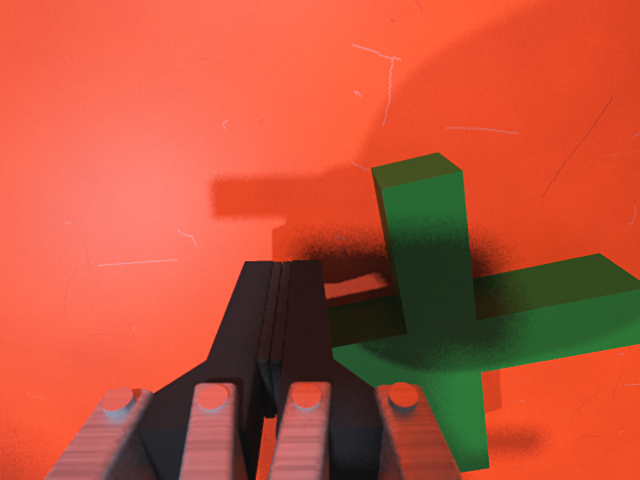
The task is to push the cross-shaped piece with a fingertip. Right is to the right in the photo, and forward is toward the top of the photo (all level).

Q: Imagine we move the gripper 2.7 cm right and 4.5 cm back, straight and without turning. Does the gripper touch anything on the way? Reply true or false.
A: true

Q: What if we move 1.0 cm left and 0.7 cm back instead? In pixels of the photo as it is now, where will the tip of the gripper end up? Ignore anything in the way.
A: (247, 309)
